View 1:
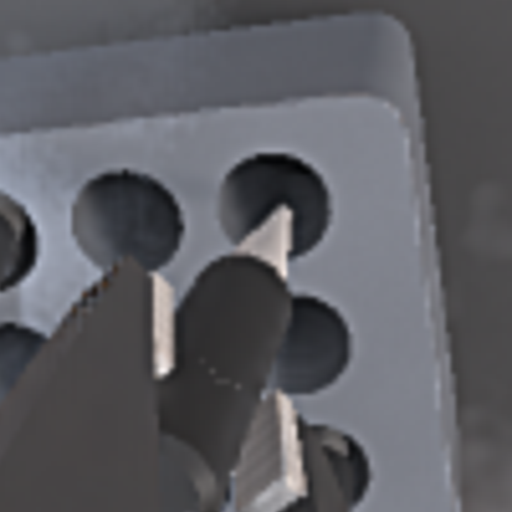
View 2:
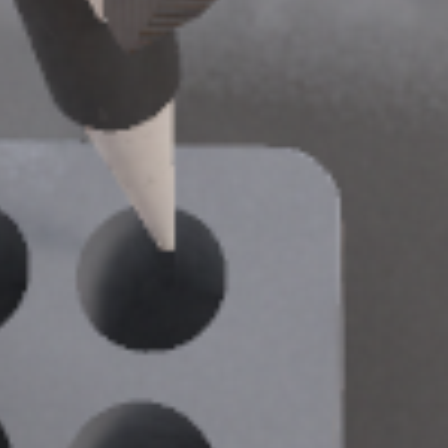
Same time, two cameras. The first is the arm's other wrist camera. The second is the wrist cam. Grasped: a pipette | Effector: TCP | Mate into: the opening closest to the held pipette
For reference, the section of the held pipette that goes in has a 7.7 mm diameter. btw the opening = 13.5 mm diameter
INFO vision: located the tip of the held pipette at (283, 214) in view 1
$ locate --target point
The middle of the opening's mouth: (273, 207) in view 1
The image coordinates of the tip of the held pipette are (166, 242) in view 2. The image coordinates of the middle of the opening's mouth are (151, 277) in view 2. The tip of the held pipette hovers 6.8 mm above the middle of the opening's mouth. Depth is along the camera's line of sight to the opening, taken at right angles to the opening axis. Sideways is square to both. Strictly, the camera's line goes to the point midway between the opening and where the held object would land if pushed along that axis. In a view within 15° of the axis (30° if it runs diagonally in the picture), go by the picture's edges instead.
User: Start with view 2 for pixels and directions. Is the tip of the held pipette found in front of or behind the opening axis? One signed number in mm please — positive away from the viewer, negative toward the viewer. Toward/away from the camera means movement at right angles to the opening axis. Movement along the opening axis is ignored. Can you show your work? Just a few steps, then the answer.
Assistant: View 2: leading end at (166, 242), opening at (151, 277)
View 1: leading end at (283, 214), opening at (273, 207)
Let g be the gap along the axis, d the offset away from view 2's camera, and s the offset to the right in view 2
s ≈ 2.4 mm
In view 2 it looks 2.1 mm out along the axis: 0.26 g + 0.97 d - 0.03 s = 2.1
In view 1 it looks 0.4 mm out along the axis: 0.34 g - 0.62 d - 0.71 s = 0.4
Solving: g = 6.9 mm, d = 0.4 mm
Answer: 0.4

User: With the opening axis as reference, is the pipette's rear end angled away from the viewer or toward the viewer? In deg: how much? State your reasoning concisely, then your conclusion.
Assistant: If it were straight, the pipette would be seen about 16° from end-on
It's seen about 21° from end-on
Its rear end leans 21 - 16 = 5° away from the viewer, so its leading end points toward the viewer
Answer: 5° away

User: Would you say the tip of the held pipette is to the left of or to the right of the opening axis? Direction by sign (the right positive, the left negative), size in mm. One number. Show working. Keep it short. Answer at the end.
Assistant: Leading end at (166, 242), opening at (151, 277)
Gap along the axis ≈ 6.8 mm
Pushed straight in, it lands at (174, 262)
Its miss has a component of 27.3 px to the right
Scale that way ≈ 11.27 px/mm
Offset = 27.3 / 11.27 = 2.4 mm
Answer: 2.4
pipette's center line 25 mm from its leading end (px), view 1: (253, 276)
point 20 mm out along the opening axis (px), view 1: (256, 271)
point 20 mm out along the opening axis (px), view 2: (123, 216)
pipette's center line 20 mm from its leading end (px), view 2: (138, 148)
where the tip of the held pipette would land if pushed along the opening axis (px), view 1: (289, 194)
